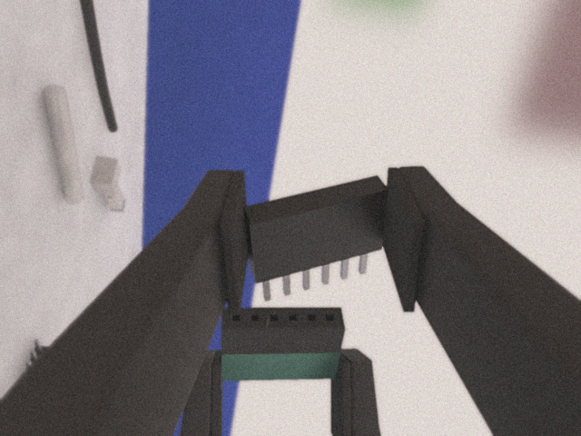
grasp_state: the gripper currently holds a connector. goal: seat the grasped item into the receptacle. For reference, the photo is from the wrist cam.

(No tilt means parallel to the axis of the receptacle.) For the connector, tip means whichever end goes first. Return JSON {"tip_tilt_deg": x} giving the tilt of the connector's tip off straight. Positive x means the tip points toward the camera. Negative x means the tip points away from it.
{"tip_tilt_deg": -4}
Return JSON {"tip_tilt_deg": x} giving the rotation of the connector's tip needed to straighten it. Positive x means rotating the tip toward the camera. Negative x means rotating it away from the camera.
{"tip_tilt_deg": 4}
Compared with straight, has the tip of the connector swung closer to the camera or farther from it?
farther
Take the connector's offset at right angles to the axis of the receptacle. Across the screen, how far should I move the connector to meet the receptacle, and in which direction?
7.4 mm to the left
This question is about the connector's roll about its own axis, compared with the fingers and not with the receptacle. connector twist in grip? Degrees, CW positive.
-19°
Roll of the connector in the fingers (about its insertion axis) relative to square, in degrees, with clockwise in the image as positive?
-19°
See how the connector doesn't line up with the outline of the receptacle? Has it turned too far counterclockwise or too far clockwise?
counterclockwise
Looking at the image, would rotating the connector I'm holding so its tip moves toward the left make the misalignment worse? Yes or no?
No
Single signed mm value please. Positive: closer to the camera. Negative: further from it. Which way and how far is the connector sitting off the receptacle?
0.6
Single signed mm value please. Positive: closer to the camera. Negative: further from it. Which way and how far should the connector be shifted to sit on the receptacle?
-0.6
